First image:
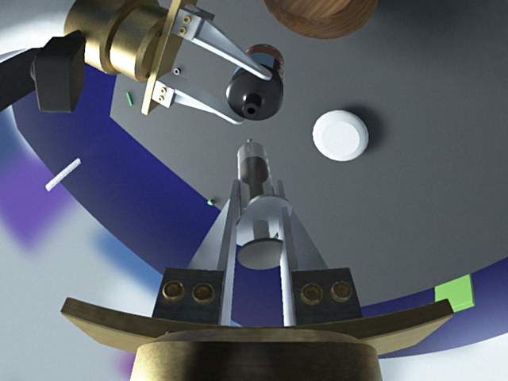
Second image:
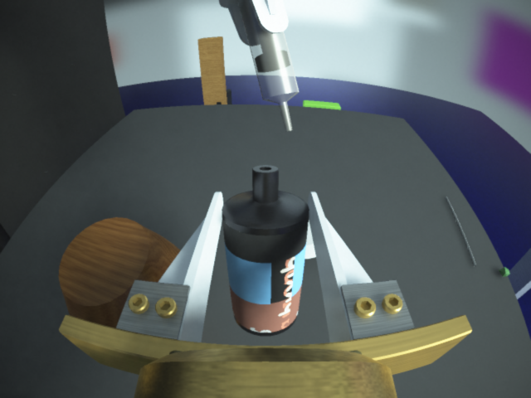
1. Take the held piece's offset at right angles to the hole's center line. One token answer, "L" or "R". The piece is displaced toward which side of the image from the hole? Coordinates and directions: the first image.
R

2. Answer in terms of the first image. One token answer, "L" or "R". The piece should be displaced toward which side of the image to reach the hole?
L

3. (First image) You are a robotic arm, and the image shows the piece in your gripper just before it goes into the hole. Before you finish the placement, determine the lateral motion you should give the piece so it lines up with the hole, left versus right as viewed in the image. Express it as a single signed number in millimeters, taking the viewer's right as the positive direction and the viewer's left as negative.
-3.4 mm

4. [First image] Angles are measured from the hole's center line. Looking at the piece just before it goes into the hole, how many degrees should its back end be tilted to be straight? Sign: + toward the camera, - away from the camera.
-11.2°

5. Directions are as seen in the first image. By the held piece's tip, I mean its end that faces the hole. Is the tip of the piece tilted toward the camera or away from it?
away

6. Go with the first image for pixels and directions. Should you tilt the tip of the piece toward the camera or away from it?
toward

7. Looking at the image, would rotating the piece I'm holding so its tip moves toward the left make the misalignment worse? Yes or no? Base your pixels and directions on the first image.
Yes

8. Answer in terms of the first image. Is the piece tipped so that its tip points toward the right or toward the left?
Its tip points toward the left.

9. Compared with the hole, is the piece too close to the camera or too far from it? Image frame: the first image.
Too far

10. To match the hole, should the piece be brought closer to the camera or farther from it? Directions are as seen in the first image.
Closer

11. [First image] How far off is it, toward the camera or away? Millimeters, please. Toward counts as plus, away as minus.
-11.8 mm
